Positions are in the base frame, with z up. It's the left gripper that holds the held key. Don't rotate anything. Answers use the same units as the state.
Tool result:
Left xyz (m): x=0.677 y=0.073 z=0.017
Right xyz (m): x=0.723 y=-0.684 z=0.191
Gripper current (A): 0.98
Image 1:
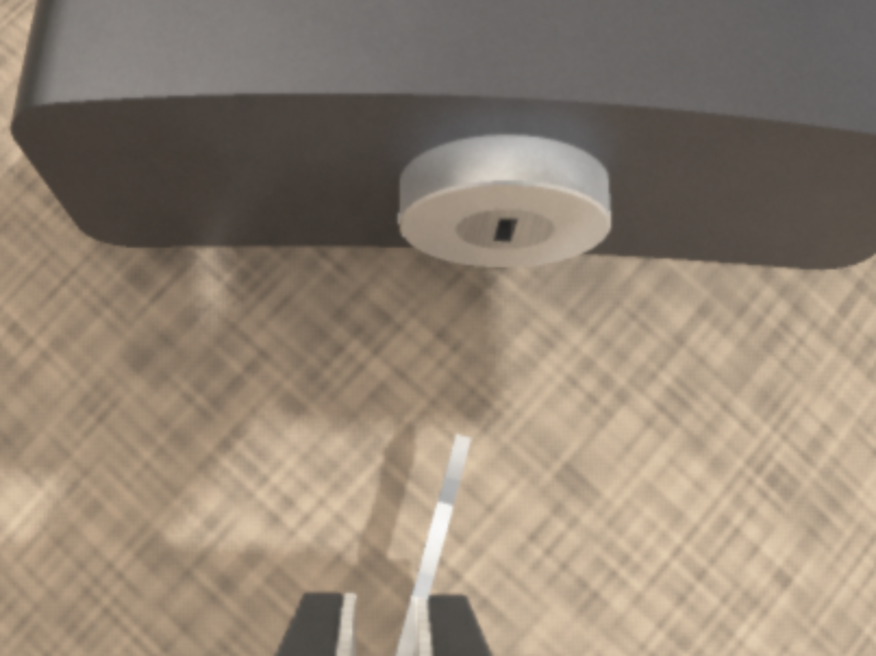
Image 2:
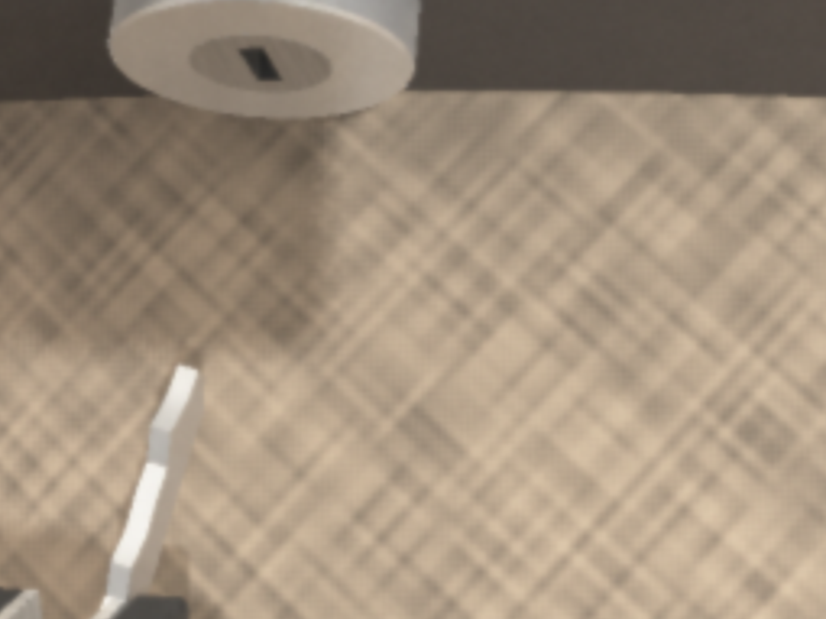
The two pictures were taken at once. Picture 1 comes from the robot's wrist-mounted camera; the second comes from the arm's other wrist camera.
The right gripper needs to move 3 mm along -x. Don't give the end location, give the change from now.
x=-0.003 y=0.000 z=0.000
